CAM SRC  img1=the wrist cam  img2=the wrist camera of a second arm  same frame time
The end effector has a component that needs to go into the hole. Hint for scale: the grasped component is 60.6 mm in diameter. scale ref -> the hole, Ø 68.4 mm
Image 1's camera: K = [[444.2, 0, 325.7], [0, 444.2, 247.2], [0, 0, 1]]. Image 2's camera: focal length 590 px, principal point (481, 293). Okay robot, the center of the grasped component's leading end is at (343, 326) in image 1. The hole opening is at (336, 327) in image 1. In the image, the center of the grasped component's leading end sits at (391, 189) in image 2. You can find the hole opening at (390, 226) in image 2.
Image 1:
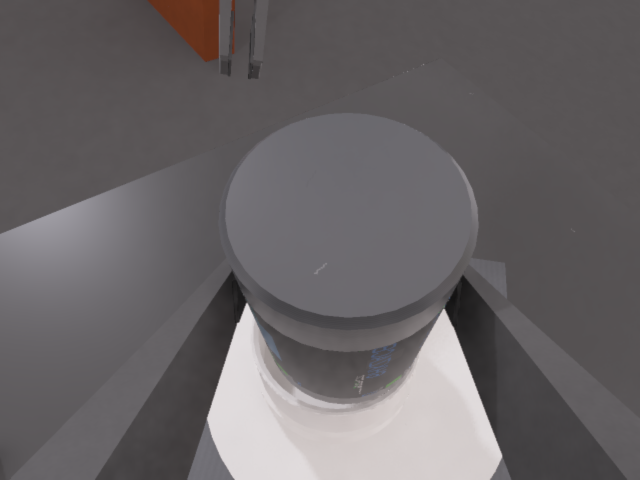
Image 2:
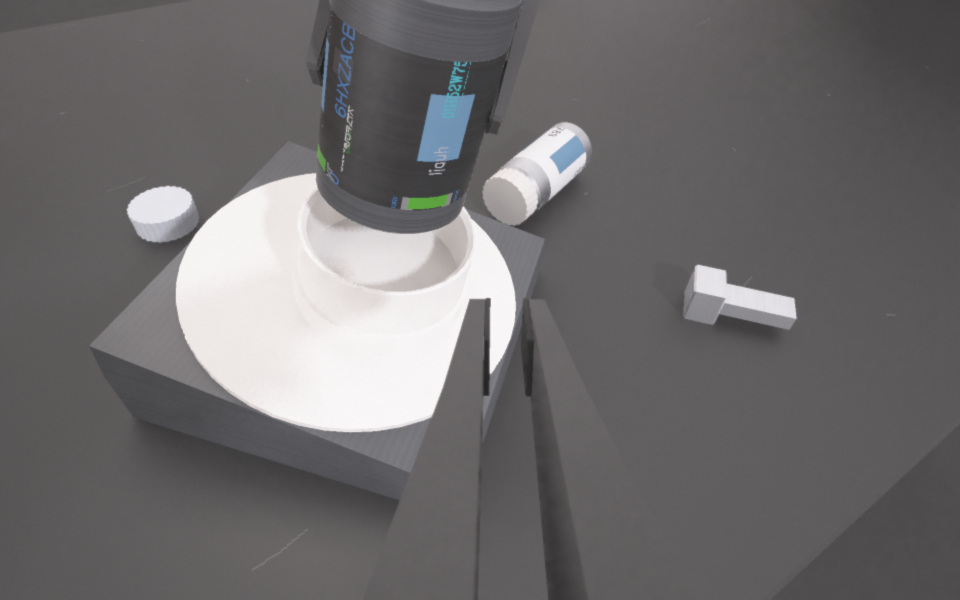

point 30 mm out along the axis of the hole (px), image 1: (337, 293)
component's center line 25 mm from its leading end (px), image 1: (344, 303)
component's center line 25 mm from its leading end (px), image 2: (401, 136)
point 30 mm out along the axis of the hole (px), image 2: (398, 170)
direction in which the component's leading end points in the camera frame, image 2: [-0.25, 0.70, 0.67]
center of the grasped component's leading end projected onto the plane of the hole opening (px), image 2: (387, 214)
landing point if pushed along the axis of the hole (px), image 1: (342, 341)

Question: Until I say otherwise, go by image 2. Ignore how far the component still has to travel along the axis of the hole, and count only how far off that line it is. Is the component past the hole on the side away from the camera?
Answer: Yes

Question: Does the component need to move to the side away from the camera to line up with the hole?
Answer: No

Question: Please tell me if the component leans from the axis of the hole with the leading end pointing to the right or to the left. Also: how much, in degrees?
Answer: 2° left

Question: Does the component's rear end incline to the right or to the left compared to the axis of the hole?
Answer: right

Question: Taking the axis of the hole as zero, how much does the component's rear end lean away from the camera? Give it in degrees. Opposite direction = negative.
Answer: 6

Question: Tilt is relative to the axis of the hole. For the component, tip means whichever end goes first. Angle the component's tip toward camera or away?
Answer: away

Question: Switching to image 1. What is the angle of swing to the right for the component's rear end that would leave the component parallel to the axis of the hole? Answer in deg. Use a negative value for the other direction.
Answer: 1
